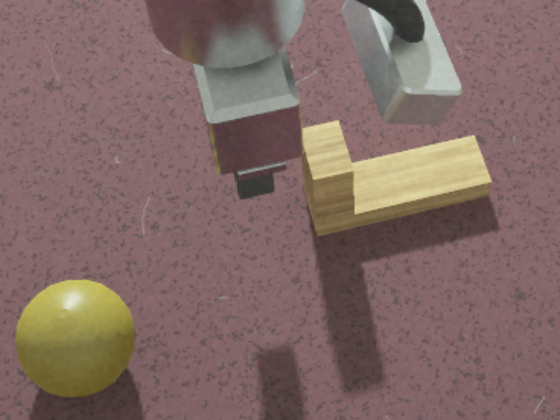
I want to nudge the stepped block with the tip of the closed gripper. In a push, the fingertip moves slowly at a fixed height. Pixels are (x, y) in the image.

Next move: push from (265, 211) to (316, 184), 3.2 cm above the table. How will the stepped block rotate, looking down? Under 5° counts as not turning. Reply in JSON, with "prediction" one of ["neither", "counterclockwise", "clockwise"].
{"prediction": "neither"}
